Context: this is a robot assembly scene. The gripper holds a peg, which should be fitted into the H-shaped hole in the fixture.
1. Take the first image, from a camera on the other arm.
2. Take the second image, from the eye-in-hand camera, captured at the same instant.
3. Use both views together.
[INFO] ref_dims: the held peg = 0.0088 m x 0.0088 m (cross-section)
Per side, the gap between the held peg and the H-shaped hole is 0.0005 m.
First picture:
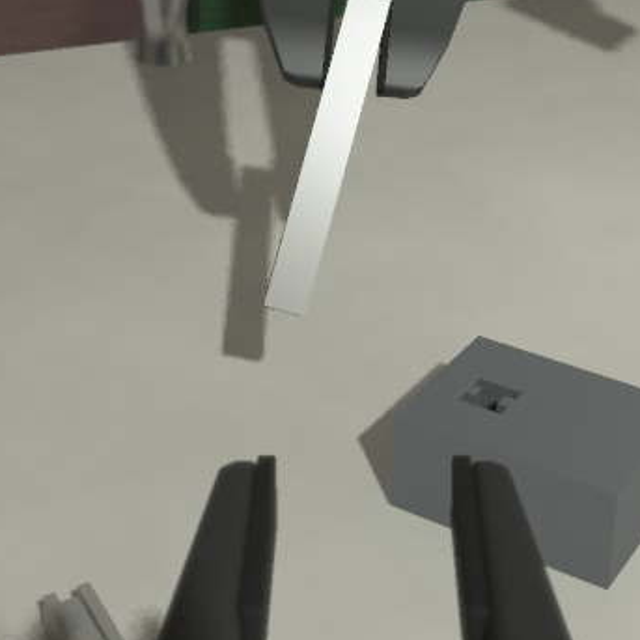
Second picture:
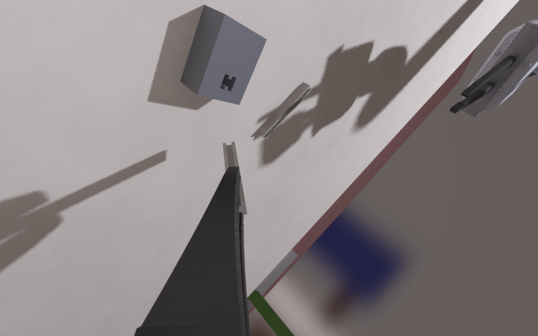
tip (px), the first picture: (283, 311)
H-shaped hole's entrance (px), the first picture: (489, 394)
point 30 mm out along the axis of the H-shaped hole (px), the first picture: (499, 264)
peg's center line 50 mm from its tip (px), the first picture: (345, 85)
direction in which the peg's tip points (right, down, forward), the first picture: [-0.26, 0.95, -0.17]
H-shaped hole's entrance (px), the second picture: (228, 83)
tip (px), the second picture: (229, 147)
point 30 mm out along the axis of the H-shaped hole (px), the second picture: (256, 102)
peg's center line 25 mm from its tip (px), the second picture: (231, 164)
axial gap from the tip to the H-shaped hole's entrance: 12.0 mm
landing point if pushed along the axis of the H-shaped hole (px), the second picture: (220, 139)
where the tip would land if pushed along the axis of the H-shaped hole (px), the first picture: (282, 360)

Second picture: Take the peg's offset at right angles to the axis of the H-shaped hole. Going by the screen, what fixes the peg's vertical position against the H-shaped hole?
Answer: Bring it higher

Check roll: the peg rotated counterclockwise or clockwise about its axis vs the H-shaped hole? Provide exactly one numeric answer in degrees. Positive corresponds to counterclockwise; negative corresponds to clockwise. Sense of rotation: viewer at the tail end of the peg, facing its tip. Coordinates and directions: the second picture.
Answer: 32

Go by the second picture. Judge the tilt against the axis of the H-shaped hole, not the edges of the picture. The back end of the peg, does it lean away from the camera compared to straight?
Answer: No

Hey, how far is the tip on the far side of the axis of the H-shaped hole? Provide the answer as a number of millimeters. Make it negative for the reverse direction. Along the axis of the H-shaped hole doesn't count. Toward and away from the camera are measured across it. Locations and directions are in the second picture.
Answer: 27.3

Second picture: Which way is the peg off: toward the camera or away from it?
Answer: Away from the camera, 27.3 mm.
